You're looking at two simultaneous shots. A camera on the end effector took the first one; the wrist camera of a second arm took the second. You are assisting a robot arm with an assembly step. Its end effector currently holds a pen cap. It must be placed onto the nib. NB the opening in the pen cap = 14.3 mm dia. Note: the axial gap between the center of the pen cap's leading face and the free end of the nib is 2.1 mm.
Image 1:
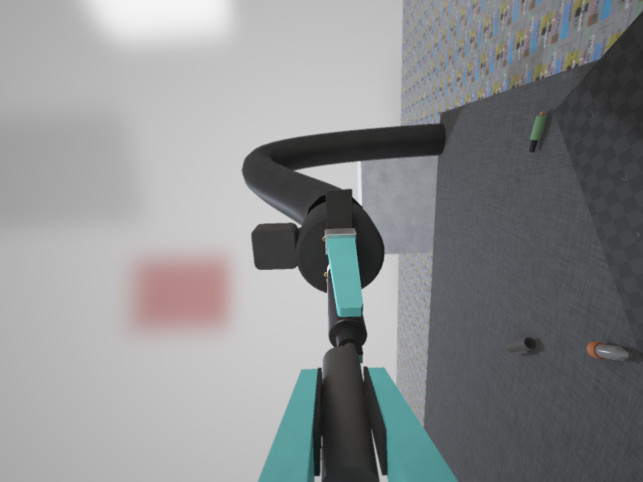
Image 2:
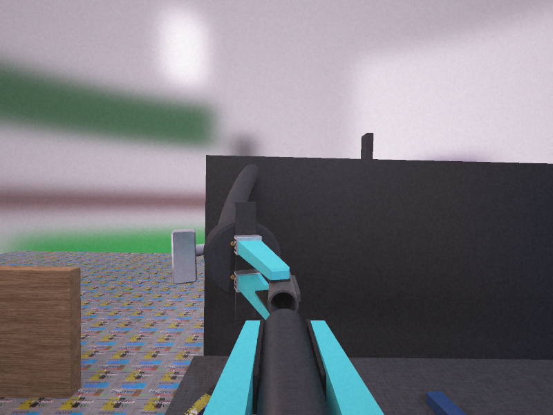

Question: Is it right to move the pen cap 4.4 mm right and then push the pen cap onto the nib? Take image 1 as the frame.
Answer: Yes. It's already straight, so go ahead.
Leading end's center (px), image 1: (341, 361)
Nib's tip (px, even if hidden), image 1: (350, 357)
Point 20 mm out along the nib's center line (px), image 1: (354, 391)
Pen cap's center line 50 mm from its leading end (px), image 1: (349, 474)
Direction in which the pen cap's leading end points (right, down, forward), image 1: [0.01, -0.30, 0.95]
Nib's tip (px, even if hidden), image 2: (283, 314)
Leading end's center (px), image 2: (283, 305)
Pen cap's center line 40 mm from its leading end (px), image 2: (281, 283)
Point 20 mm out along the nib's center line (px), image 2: (282, 301)
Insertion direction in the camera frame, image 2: [0.01, 0.00, -1.00]
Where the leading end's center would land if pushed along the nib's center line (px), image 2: (283, 306)
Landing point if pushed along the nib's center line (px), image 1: (341, 358)

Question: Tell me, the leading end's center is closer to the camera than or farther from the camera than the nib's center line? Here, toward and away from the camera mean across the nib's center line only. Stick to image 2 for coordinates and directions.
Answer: Closer

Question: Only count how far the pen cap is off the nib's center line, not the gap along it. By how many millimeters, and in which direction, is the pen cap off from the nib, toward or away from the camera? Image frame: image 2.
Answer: 4.4 mm toward the camera
